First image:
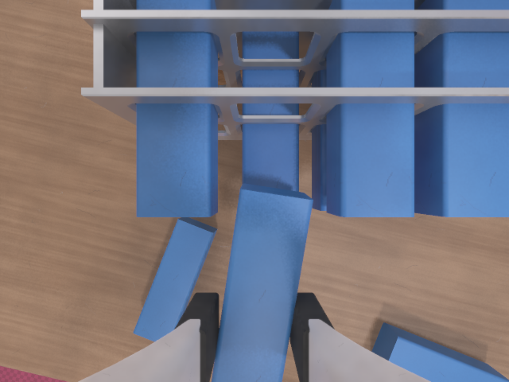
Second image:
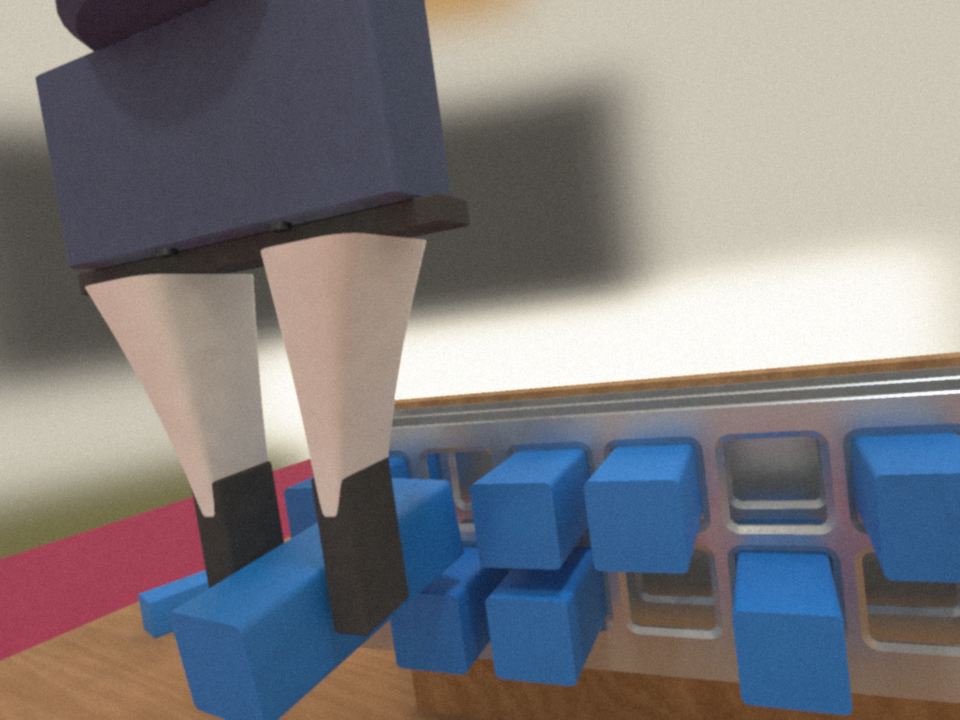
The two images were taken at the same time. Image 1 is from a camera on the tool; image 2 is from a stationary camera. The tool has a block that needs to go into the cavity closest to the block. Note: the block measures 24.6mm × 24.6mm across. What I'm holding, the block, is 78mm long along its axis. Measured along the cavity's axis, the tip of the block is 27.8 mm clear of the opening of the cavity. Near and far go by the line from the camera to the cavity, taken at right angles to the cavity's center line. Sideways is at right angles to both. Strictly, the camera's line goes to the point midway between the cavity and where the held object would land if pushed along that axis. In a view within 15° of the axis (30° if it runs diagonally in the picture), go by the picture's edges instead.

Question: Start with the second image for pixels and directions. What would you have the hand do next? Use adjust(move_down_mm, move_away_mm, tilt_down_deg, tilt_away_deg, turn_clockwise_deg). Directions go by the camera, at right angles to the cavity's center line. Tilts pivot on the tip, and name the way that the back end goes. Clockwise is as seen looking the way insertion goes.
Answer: adjust(-0.3, 0.5, -1, -10, 0)
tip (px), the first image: (275, 190)
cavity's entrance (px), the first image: (273, 114)
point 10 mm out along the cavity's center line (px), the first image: (273, 141)
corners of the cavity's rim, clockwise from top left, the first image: (235, 104), (316, 104), (304, 121), (239, 121)
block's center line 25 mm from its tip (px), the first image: (264, 257)
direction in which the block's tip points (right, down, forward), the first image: [0.15, -0.98, -0.10]
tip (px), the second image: (425, 516)
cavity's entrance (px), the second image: (460, 489)
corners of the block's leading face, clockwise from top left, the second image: (386, 478), (449, 480), (464, 556), (402, 549)
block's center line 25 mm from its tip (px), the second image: (373, 554)
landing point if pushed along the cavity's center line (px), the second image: (462, 489)
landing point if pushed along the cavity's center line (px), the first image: (275, 114)
